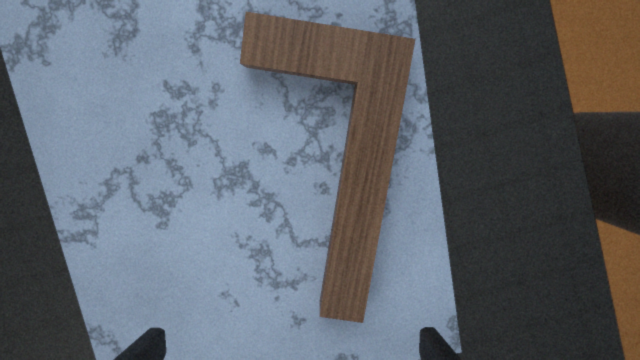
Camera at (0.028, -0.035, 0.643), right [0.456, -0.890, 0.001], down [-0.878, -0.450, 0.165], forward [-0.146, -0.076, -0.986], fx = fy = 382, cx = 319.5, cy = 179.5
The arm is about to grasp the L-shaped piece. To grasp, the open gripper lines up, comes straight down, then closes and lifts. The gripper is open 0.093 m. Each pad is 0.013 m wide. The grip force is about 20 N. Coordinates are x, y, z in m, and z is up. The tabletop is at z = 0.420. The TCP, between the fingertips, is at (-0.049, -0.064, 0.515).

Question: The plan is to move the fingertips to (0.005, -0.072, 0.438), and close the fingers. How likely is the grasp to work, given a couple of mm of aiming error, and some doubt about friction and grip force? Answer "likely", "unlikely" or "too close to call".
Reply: too close to call

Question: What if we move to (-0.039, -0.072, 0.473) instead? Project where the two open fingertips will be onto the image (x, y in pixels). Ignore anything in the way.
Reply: (227, 279) and (423, 279)

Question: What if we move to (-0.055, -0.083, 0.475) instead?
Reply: (231, 319) and (427, 318)

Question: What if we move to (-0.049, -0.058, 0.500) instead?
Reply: (168, 315) and (398, 315)

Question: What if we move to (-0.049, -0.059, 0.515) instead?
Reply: (154, 336) and (408, 336)
